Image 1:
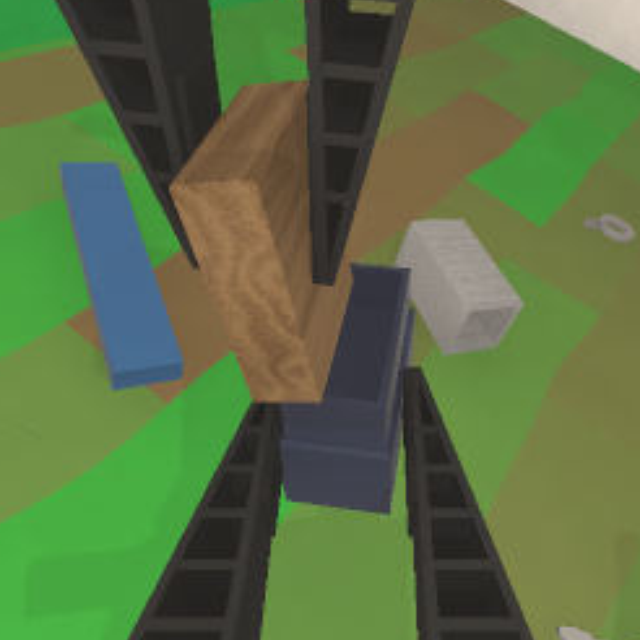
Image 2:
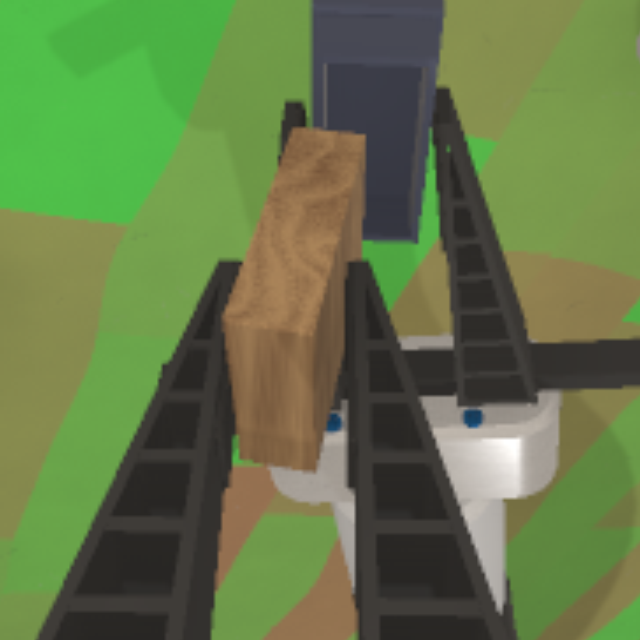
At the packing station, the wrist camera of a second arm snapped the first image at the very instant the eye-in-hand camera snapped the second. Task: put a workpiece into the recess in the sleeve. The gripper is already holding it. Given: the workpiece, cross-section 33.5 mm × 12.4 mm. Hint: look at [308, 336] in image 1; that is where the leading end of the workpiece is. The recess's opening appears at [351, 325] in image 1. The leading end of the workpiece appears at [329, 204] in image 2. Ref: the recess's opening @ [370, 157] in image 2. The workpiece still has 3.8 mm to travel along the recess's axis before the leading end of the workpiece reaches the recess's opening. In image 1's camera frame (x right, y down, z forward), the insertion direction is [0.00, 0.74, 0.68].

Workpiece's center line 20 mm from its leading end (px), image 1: [284, 253]
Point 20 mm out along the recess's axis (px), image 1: [348, 247]
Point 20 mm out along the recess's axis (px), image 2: [368, 236]
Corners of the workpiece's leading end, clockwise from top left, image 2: [293, 125], [366, 133], [361, 274], [298, 265]
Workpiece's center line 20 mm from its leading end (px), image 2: [306, 285]
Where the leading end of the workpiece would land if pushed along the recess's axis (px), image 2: [330, 191]
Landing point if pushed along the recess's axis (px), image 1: [309, 350]
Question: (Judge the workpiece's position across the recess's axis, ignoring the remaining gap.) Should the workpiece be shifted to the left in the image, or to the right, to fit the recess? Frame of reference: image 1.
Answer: It should be shifted to the right.
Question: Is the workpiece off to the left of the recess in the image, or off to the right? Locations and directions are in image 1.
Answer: It's off to the left.
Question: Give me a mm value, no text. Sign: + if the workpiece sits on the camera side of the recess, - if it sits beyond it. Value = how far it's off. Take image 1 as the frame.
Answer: 6.3
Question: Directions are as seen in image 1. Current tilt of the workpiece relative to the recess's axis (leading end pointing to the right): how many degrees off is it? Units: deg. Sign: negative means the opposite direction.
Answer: 8
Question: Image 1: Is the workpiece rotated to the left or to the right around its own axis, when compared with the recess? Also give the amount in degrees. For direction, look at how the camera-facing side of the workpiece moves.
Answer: Right, 1 degree
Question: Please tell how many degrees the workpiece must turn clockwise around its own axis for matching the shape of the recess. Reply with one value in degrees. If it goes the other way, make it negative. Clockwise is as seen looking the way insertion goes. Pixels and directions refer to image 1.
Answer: 1
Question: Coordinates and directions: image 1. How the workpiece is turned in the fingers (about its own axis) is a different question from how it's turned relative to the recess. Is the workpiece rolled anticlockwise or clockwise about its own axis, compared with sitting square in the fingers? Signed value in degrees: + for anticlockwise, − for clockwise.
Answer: 0
